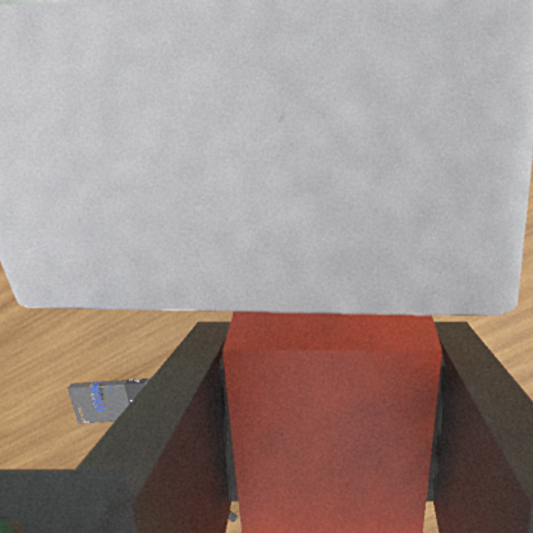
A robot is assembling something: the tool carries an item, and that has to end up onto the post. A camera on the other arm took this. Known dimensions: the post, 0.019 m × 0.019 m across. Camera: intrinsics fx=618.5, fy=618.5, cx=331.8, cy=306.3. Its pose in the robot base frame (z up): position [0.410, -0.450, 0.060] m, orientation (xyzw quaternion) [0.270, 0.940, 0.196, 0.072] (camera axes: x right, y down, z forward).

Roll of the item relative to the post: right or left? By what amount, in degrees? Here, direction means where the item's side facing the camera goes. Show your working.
Across its leading end, its midline runs from (115, 208) to (498, 203)
Matched to the post, that would run from (105, 219) to (494, 191)
So it's rolled about 9° left
Answer: 9° left
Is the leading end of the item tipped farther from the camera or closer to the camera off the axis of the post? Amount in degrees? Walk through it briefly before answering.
Leading end at (297, 206)
10 mm back along its center line: (284, 95)
If it were straight, that would be at (293, 93)
The difference has a component of 1.3 px closer to the camera
At about 2.32 px/mm, that's 1.3 / 2.32 = 0.6 mm
Its rear end leans asin(0.6 / 10) = 3° that way, so its leading end points farther from the camera
Answer: 3° farther
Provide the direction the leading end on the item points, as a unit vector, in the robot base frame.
[0.47, 0.87, -0.15]
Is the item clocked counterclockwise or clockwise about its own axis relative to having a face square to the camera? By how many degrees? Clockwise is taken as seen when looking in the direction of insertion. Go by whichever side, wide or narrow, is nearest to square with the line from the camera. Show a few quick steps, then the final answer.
Across its leading end, its midline runs from (115, 208) to (498, 203)
Square to the camera, that would run from (100, 227) to (489, 185)
So it's rolled about 14° clockwise
Answer: 14° clockwise
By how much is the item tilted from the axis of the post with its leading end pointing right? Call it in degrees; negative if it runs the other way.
+4
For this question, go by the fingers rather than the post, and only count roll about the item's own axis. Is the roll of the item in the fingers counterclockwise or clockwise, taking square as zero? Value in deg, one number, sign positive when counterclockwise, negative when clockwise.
-10
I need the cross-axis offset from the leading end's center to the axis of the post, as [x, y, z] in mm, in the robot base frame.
[-2.7, 1.7, -0.2]
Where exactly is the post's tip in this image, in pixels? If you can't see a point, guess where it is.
(332, 298)
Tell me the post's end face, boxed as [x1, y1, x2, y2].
[222, 257, 441, 350]
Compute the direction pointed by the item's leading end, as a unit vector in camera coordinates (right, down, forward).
[0.08, 0.84, 0.54]
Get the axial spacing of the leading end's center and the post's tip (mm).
9.7
